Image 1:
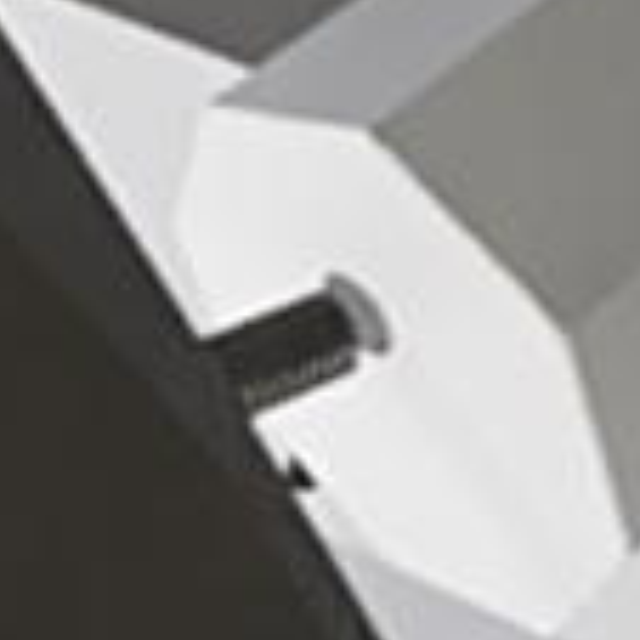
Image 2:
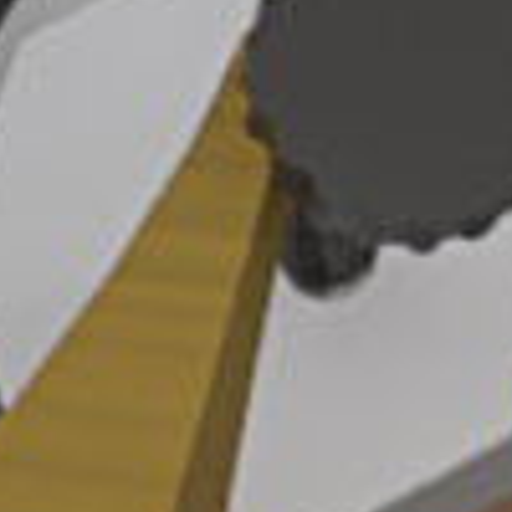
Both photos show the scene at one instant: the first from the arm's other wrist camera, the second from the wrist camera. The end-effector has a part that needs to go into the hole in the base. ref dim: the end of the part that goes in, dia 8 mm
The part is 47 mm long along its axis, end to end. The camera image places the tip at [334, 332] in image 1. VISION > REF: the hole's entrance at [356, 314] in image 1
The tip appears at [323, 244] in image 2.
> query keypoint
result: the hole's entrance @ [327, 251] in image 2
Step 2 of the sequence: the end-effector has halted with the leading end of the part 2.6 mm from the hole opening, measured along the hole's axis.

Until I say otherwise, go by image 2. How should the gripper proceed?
Swing the part's back end 14° left, pivoting on its tip. Then guide it straight in.
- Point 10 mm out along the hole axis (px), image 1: [271, 382]
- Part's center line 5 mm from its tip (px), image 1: [286, 352]
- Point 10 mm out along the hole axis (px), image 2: [311, 222]
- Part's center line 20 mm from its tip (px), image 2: [355, 183]
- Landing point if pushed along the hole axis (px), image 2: [327, 251]
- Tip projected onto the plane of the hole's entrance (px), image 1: [356, 314]
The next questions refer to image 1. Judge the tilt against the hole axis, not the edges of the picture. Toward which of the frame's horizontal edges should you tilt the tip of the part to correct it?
Toward the top edge
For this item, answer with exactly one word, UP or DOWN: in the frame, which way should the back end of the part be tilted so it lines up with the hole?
DOWN
